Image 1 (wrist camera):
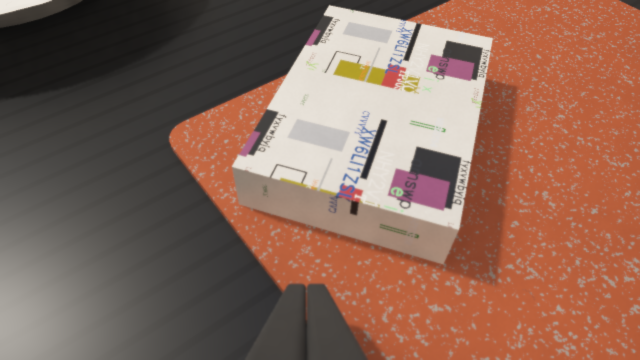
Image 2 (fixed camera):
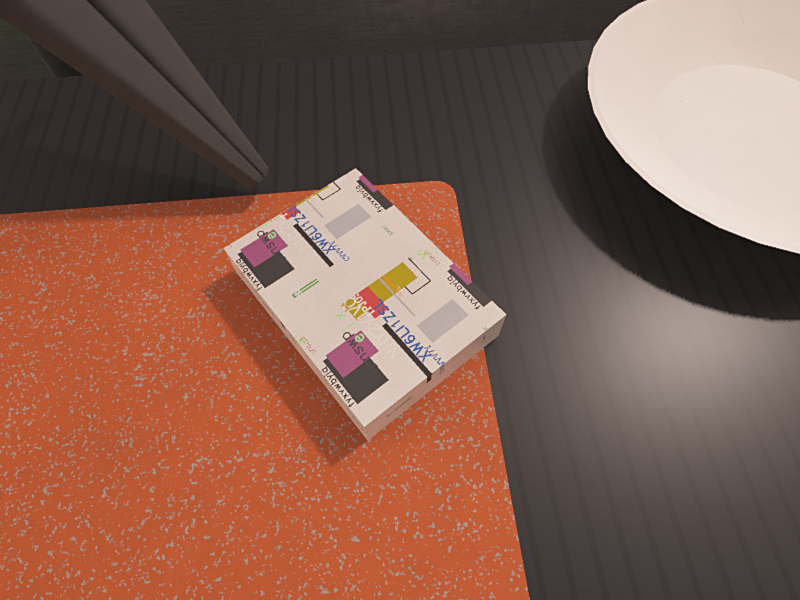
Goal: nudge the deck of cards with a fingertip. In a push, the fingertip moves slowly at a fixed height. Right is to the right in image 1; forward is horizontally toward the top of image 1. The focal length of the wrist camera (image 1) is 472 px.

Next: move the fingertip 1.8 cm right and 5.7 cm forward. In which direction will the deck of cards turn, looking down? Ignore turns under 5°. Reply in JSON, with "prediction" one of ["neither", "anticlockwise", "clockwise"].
{"prediction": "neither"}

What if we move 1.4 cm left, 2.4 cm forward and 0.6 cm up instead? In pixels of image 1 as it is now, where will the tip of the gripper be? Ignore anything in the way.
(260, 212)

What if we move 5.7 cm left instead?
(87, 300)
